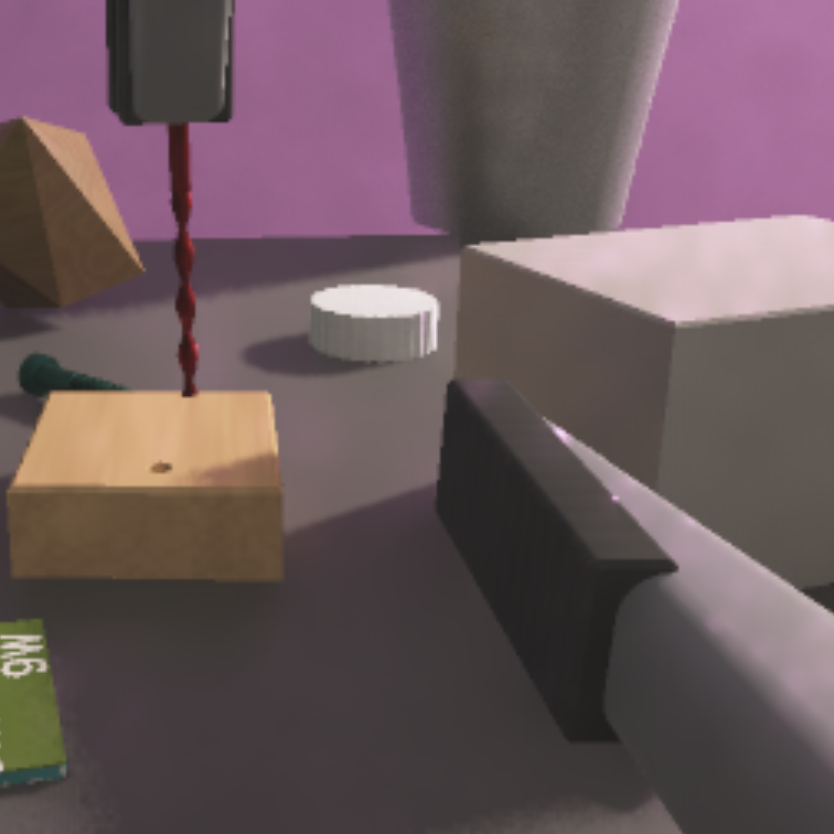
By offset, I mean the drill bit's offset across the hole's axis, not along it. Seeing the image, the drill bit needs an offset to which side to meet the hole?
The left
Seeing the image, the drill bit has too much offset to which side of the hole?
The right
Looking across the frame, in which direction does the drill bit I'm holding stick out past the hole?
To the right.
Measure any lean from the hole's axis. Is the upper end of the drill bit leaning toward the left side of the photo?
Yes
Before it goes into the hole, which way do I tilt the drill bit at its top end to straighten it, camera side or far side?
Camera side
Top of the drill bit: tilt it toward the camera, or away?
Toward
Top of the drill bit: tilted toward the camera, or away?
Away
